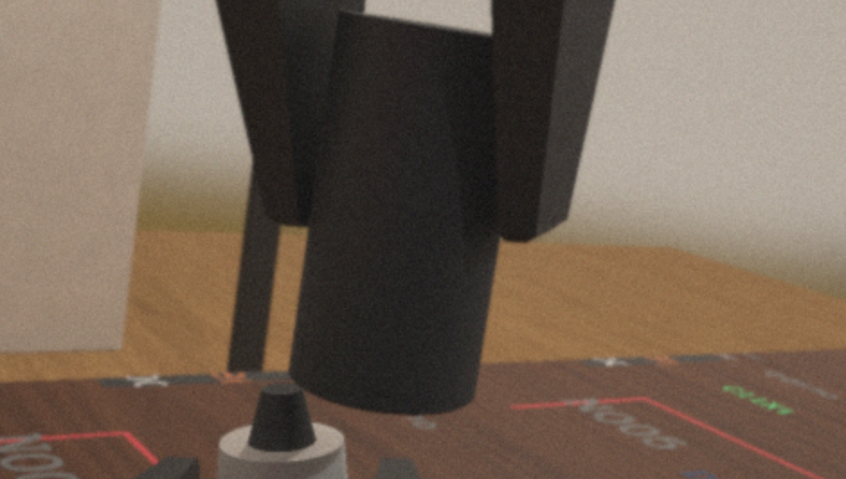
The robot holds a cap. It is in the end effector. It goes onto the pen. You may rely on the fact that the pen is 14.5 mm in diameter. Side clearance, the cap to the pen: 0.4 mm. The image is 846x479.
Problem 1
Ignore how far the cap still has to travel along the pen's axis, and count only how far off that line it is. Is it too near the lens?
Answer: Yes
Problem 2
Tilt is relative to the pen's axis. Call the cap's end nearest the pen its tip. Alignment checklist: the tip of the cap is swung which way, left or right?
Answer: left
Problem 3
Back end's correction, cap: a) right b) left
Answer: b
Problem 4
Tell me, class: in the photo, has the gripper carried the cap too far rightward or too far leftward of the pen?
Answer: It has carried it too far rightward.
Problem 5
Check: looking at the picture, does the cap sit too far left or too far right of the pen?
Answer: Too far right
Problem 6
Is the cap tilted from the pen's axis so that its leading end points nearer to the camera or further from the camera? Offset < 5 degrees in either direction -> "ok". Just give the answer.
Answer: ok
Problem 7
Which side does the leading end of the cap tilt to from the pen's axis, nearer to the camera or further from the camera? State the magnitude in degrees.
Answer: Further, 1.5 degrees
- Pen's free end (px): (281,388)
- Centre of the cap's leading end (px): (382,383)
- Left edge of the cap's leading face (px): (287,373)
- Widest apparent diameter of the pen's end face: 42 px
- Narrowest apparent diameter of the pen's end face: 12 px
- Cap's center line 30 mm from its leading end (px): (427,81)
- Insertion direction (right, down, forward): [-0.02, 0.99, 0.13]
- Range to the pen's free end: 13.6 cm
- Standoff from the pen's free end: 3.3 mm
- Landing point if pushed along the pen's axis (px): (381,415)
